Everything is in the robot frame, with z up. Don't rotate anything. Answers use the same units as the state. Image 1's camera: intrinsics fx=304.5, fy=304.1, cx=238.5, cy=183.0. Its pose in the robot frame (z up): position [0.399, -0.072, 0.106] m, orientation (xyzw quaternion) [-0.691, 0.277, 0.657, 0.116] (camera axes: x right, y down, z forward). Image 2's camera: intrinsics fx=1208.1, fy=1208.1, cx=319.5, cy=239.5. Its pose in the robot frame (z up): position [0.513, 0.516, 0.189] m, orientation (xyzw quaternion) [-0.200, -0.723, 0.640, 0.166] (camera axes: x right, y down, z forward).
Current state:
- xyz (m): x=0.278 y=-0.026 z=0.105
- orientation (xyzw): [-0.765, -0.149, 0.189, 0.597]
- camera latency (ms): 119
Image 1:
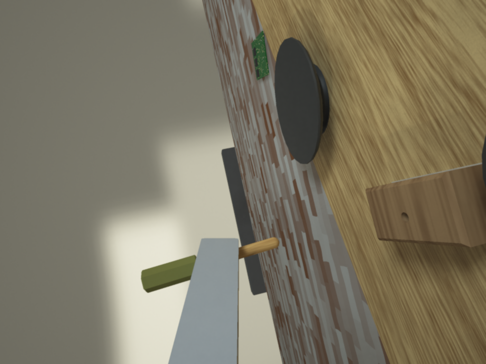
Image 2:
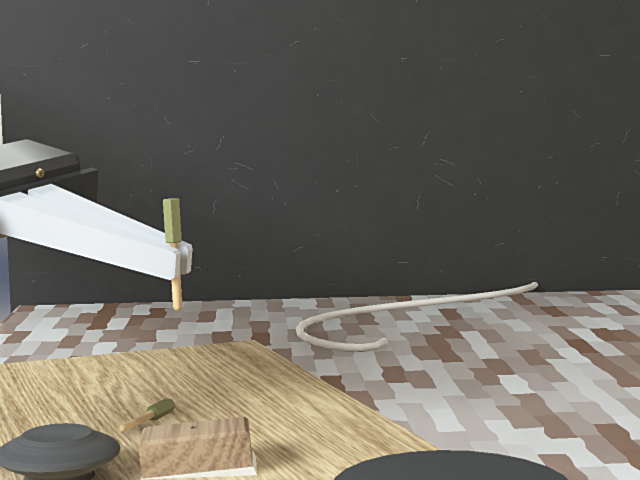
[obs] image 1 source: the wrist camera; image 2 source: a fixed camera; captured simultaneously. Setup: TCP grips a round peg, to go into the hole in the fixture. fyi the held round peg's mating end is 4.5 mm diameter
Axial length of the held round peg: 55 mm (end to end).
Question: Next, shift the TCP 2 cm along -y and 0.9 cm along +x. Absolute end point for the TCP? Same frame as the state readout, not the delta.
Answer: x=0.287 y=-0.046 z=0.105

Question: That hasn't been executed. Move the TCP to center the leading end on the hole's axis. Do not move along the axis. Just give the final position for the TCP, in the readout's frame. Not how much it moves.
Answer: x=0.275 y=-0.028 z=0.105
